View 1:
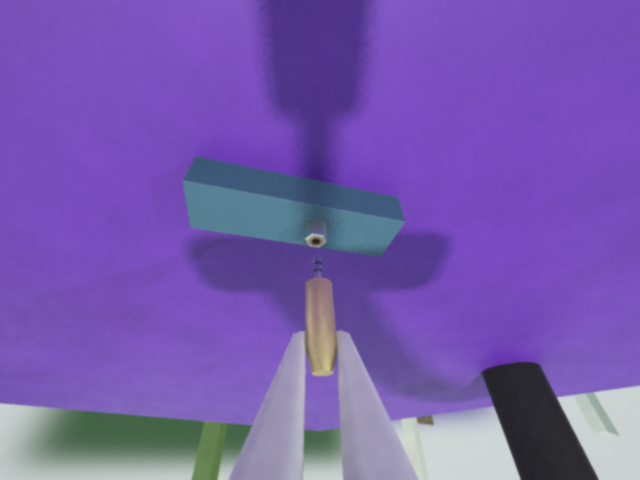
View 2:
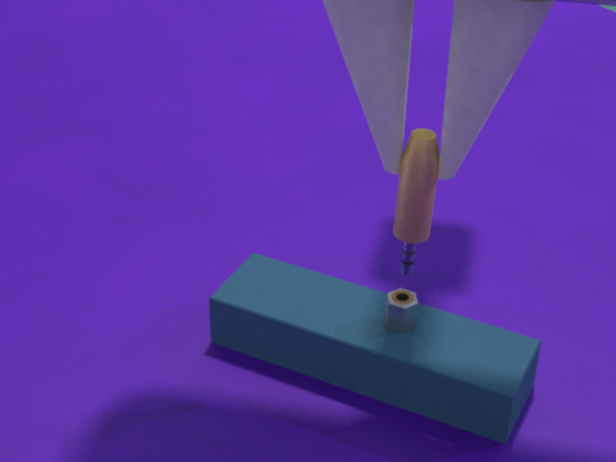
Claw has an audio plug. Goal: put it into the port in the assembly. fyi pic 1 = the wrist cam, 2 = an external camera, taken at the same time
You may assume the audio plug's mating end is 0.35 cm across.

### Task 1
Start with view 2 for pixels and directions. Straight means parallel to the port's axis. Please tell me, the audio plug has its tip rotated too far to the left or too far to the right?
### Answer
Too far to the left.

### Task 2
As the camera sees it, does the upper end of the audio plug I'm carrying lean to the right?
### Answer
Yes
